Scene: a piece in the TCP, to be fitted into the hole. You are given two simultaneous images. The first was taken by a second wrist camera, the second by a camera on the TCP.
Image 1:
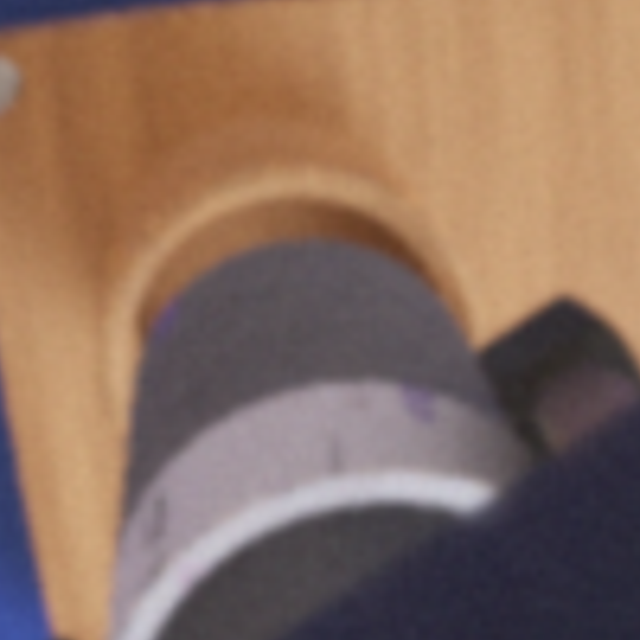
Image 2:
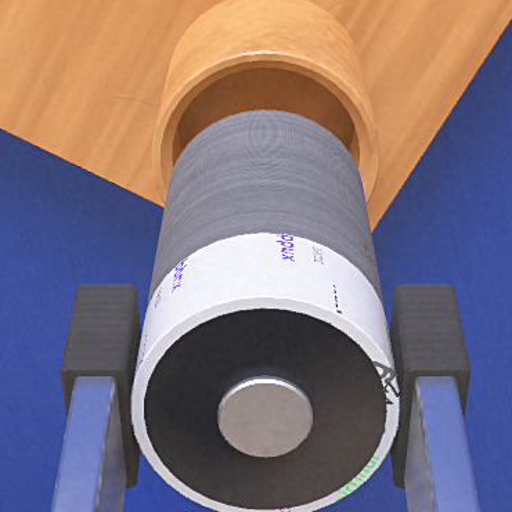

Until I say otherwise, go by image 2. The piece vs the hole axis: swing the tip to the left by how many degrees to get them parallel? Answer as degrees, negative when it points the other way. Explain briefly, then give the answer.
Tip at (265, 200)
50 mm back along its center line: (265, 364)
If it were straight, that would be at (265, 364)
The difference has a component of 0.3 px to the left
At about 7.68 px/mm, that's 0.3 / 7.68 = 0.0 mm
Its back end leans asin(0.0 / 50) = 0° that way
=> 0
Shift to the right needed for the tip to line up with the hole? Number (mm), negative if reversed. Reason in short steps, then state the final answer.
Tip at (265, 200), hole at (265, 161)
Gap along the axis ≈ 16.5 mm
Pushed straight in, it lands at (265, 161)
Its miss has a component of 0.4 px to the left
Scale that way ≈ 5.54 px/mm
Offset = 0.4 / 5.54 = 0.1 mm
=> 0.1
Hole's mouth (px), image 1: (293, 359)
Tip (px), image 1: (304, 407)
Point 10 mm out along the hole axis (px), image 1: (299, 387)
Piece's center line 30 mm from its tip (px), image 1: (333, 530)
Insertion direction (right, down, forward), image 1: [-0.10, -0.45, 0.88]
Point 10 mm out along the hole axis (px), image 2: (266, 184)
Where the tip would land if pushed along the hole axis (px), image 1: (293, 358)
